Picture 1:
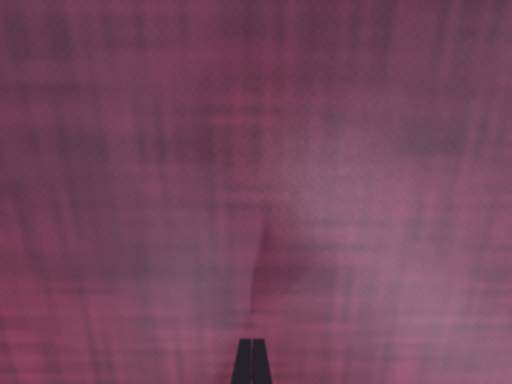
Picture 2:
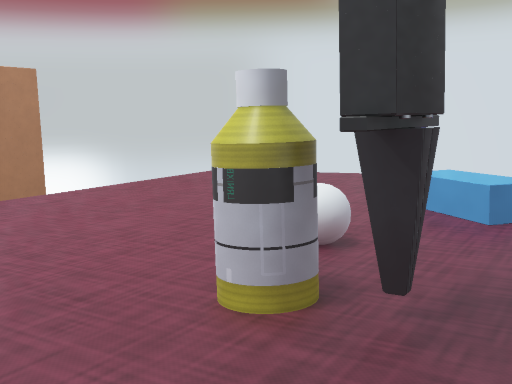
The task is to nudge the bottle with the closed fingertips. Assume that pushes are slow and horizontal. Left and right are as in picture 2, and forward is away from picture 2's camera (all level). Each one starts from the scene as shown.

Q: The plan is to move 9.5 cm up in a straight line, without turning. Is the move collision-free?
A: Yes.

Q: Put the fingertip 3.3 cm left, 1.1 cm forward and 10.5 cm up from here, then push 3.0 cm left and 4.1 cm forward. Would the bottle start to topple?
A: Yes.

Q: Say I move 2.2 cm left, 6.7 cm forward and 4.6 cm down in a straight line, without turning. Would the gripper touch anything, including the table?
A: Yes.

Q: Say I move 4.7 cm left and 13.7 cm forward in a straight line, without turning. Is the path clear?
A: No.

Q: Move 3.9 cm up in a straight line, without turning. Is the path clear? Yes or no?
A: Yes

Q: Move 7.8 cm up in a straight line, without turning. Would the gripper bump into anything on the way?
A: No
